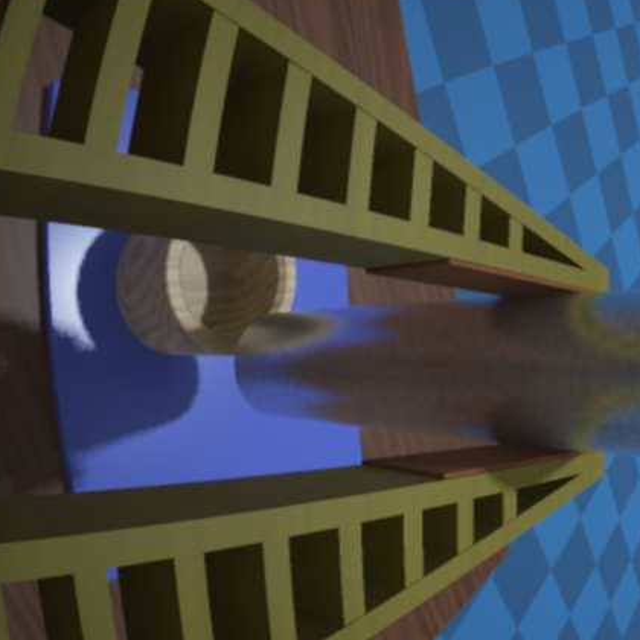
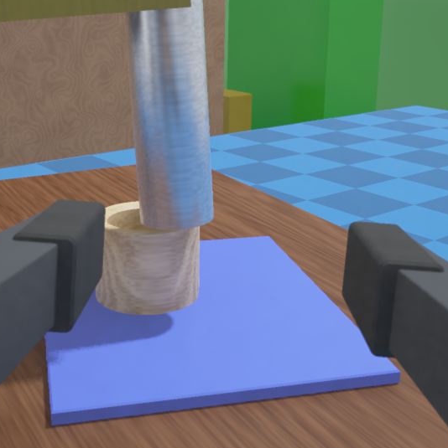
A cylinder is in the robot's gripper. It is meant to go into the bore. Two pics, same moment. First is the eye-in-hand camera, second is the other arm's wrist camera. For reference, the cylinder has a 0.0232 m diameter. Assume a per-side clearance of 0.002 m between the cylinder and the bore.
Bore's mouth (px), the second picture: (146, 215)
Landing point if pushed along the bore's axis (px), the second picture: (177, 234)
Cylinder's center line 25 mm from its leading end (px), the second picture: (172, 140)
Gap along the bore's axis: 0.006 m

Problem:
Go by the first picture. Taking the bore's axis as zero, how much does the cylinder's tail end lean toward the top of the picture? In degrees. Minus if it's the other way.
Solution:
+1
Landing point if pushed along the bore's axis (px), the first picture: (263, 364)
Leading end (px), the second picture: (177, 217)
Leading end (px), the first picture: (277, 364)
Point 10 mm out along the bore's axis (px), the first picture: (260, 270)

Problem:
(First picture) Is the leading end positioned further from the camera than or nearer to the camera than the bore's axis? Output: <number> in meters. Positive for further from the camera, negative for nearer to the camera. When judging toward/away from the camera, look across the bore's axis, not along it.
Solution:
+0.007

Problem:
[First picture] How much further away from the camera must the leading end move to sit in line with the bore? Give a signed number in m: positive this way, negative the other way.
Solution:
-0.007

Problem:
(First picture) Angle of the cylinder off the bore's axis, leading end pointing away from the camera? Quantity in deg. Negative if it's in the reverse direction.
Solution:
+4
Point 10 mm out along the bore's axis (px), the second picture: (146, 187)
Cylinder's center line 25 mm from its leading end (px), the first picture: (345, 366)
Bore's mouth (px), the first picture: (235, 273)

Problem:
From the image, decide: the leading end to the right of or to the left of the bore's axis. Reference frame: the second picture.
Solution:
Right

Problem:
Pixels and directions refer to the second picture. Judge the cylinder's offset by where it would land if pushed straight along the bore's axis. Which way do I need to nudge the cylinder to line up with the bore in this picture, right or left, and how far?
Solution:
Left, 10 mm
